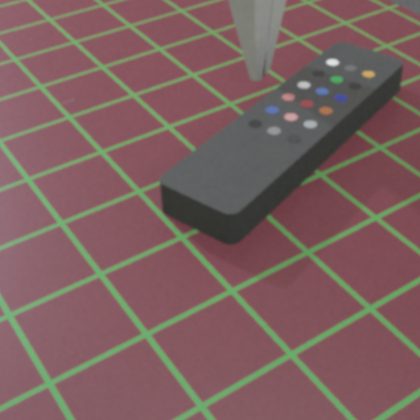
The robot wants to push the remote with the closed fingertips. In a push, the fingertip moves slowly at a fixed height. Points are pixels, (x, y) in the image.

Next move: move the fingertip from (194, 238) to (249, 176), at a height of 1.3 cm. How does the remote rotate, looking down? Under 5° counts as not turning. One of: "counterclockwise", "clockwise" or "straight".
straight
